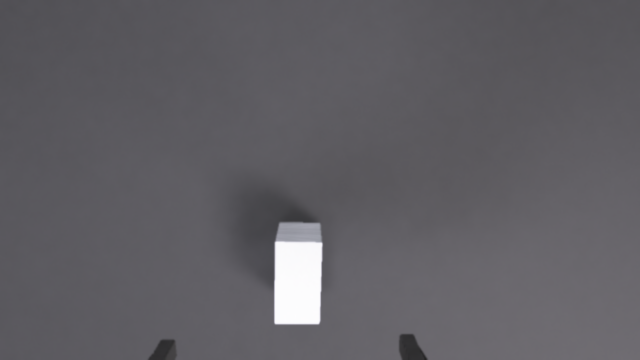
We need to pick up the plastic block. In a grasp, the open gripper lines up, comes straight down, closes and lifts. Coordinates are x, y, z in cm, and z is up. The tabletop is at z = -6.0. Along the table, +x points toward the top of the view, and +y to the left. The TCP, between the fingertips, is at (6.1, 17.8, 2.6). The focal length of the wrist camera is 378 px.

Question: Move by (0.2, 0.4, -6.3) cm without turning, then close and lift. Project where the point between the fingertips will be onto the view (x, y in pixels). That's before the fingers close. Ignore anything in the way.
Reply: (287, 273)

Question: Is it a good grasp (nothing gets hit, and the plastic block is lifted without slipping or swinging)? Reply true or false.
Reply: true

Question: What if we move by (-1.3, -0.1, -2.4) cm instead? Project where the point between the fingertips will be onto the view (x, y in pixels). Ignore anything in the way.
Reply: (292, 335)

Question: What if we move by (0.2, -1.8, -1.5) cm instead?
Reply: (326, 321)

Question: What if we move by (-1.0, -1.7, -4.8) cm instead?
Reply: (322, 305)

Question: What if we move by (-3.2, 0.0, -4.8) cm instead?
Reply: (293, 339)
